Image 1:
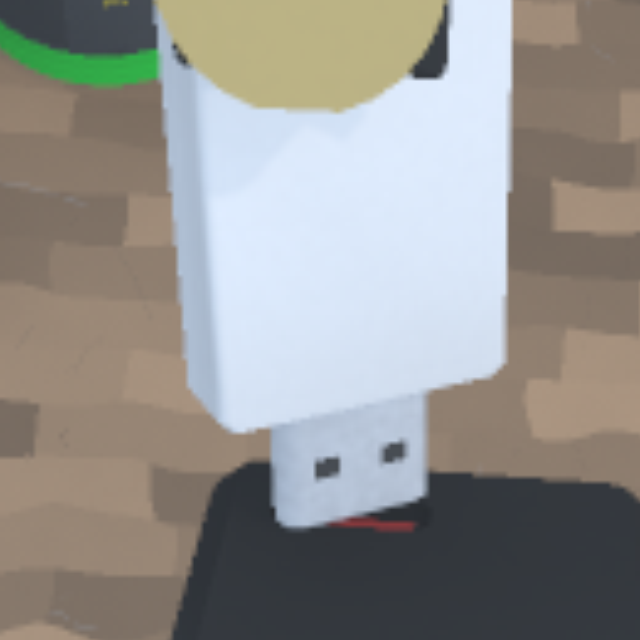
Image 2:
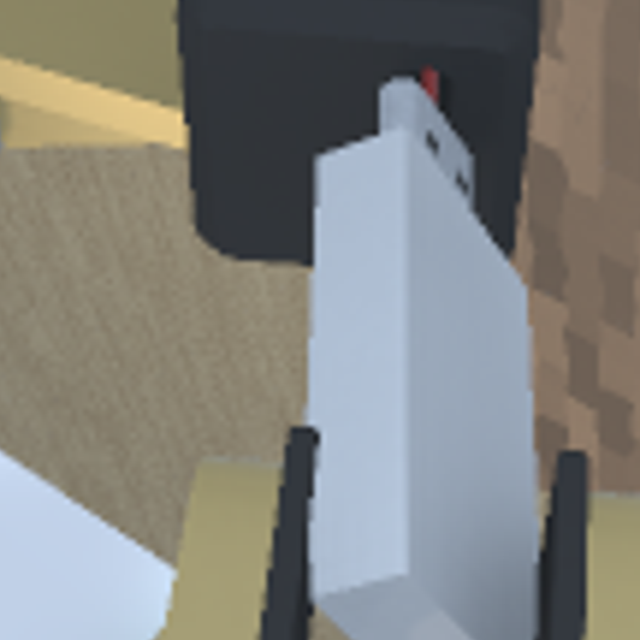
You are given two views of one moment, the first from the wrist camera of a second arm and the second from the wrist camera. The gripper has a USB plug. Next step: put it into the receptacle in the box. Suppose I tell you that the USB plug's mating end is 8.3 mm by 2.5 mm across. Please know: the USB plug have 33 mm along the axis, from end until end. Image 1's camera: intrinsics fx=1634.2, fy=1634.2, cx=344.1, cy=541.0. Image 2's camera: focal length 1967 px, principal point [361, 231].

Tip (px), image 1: [351, 506]
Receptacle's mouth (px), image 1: [351, 510]
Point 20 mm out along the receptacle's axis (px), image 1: [361, 143]
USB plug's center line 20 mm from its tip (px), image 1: [339, 125]
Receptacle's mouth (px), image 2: [426, 121]
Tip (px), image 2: [426, 125]
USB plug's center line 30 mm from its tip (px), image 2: [427, 603]
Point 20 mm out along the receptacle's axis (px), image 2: [395, 428]
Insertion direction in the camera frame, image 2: [0.10, -0.79, 0.60]
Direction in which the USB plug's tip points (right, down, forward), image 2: [0.02, -0.76, 0.65]
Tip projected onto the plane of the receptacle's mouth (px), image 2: [426, 121]
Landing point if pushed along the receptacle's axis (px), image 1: [351, 510]

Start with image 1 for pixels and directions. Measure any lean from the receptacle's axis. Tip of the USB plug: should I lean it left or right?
Left.

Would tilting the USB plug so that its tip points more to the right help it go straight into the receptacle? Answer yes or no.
no

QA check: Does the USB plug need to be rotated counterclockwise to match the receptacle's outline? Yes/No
No

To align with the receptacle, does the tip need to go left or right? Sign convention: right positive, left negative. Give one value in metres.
0.0000

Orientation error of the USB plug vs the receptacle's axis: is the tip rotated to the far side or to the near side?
Near side
